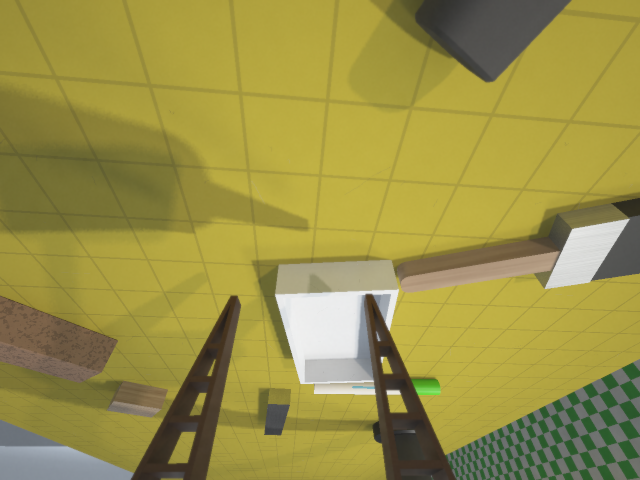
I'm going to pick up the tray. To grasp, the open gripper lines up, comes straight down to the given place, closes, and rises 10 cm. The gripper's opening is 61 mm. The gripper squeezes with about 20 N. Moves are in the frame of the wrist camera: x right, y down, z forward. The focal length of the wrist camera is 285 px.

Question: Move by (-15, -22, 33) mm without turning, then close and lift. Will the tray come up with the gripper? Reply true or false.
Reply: false

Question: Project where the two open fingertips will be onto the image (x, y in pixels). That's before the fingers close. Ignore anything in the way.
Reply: (230, 252) and (331, 250)

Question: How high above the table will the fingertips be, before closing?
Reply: 4 mm

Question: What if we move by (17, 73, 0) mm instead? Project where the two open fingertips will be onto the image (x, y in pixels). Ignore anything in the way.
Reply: (275, 451) and (400, 449)

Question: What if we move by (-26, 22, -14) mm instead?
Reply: (171, 358) and (310, 356)

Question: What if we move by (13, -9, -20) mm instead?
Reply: (256, 288) and (402, 286)

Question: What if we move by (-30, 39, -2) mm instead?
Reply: (175, 383) and (302, 381)
